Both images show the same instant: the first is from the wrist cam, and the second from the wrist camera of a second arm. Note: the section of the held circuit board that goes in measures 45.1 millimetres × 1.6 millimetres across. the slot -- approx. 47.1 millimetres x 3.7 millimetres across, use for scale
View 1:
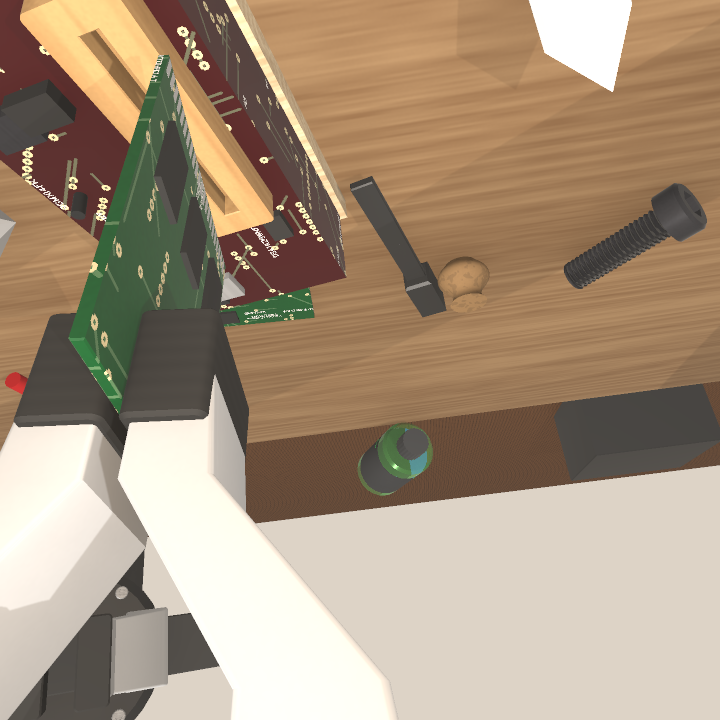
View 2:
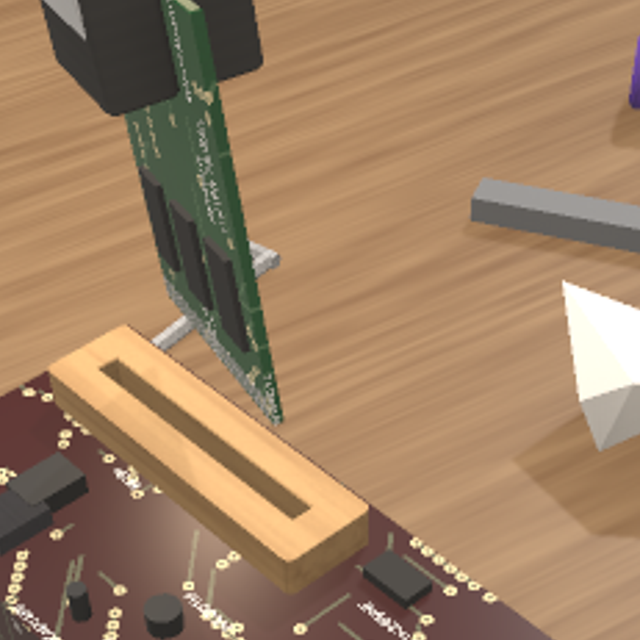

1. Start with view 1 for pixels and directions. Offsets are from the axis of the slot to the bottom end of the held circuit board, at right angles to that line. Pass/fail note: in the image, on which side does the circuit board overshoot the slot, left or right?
Right

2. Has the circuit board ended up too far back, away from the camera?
No

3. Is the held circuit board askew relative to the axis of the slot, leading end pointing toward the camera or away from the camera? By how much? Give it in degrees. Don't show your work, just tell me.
9 degrees away

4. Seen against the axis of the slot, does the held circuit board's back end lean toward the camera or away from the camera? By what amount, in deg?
9 degrees toward

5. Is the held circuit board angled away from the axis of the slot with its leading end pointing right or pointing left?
Right

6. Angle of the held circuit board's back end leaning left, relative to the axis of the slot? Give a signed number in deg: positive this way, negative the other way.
6

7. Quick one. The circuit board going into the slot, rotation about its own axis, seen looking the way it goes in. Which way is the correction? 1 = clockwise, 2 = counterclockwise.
2

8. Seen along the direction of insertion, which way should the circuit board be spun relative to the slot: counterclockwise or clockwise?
It should be spun counterclockwise.
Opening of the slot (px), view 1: (173, 140)
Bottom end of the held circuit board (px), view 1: (197, 178)
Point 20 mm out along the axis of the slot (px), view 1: (169, 221)
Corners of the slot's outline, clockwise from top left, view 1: (79, 37), (98, 30), (239, 211), (224, 215)
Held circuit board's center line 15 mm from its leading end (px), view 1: (187, 233)
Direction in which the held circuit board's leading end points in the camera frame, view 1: [-0.05, -0.81, 0.59]
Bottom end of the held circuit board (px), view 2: (222, 354)
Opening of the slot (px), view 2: (199, 434)
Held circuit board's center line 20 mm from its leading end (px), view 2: (194, 229)
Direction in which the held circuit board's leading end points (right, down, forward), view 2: [0.17, 0.71, 0.68]
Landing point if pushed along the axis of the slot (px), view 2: (228, 416)
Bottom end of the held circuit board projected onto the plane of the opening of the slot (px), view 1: (199, 131)
